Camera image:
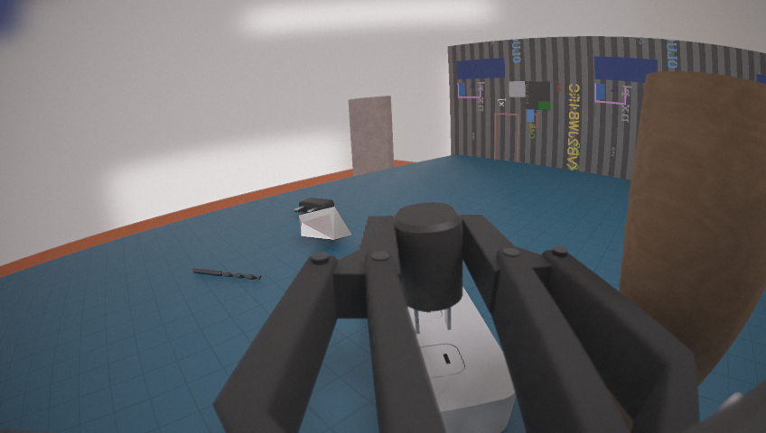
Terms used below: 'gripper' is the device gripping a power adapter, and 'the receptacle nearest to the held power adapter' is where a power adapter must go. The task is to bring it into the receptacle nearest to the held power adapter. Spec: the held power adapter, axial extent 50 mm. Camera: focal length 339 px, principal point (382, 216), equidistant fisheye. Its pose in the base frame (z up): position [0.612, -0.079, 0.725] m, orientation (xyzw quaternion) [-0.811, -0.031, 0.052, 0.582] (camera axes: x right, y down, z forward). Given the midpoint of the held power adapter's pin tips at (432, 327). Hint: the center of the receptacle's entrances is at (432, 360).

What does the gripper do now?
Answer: Tilt the power adapter's tail end 3° to the right, pivoting on its tip. Turn it 5° anticlockwise, as seen from its tail end. Move the power adapter 1.3 mm nearer to the camera. Then push it straight in.
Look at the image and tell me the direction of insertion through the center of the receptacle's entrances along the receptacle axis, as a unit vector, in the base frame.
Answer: [0.00, 0.00, -1.00]
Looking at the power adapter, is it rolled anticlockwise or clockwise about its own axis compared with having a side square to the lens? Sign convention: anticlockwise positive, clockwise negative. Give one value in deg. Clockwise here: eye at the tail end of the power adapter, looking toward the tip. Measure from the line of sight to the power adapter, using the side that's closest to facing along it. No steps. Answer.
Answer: 6
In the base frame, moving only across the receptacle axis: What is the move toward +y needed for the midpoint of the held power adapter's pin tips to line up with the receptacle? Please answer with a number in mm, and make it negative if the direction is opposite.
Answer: -1.3
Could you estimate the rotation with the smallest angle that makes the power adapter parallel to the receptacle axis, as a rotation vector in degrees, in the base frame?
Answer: [-2, 3, 0]
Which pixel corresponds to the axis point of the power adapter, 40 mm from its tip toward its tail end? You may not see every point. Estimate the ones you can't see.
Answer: (428, 238)
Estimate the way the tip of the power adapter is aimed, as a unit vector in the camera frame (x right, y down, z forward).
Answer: [0.11, 0.94, 0.34]
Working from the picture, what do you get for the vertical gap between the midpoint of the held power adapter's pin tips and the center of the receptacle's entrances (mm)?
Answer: 17.4 mm
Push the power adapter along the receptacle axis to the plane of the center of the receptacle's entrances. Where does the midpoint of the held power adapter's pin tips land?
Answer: (431, 358)
